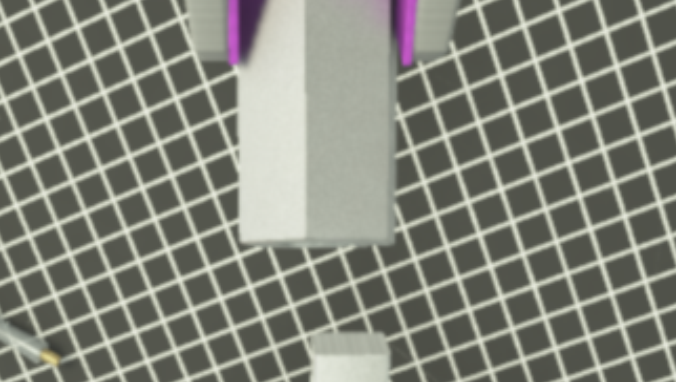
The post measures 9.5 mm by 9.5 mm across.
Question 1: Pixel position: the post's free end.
[350, 343]
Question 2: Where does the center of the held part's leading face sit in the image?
[319, 244]
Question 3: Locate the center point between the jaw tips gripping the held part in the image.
[318, 44]
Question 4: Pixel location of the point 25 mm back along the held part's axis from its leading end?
[319, 46]
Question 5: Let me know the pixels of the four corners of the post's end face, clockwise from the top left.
[311, 332], [383, 332], [391, 355], [315, 355]
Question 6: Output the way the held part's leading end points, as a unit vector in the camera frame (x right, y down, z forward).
[0.01, 0.99, 0.14]
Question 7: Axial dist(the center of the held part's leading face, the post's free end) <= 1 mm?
no
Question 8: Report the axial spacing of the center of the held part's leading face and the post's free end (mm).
11.0 mm
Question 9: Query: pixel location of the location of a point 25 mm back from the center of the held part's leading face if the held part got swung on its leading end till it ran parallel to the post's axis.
[323, 41]
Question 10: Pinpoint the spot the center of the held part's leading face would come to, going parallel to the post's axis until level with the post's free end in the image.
[317, 324]
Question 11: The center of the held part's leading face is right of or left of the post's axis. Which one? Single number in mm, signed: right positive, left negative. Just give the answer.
-4.3
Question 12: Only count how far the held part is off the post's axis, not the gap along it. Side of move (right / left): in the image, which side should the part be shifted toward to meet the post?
Right
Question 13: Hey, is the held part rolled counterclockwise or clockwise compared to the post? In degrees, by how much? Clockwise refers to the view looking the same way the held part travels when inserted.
clockwise, 12°
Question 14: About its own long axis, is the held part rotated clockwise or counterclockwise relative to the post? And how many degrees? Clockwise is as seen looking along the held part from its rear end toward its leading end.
clockwise, 12°
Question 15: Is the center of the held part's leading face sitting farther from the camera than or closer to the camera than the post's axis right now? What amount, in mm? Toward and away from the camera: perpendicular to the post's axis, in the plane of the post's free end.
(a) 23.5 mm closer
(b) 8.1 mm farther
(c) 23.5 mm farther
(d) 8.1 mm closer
b
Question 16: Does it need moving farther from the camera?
No.
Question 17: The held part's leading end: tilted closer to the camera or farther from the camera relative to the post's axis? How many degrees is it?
closer, 15°
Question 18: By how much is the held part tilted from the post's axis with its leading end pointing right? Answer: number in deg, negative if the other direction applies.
1
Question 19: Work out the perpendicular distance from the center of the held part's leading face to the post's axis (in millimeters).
9.2 mm
